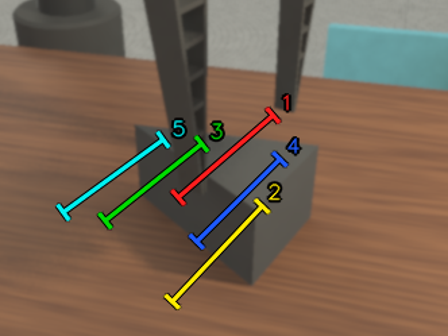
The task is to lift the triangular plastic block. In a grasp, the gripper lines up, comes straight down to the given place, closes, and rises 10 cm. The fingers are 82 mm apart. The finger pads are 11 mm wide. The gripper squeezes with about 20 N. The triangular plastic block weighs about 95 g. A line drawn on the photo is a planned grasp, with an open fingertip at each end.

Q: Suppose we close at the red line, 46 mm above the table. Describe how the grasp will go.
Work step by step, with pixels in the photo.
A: Open fingertips: (178, 197) and (273, 115)
Way in: clear.
Between the pads: nothing. They close 4 mm short of it.
Answer: The fingers miss it, and close on air.
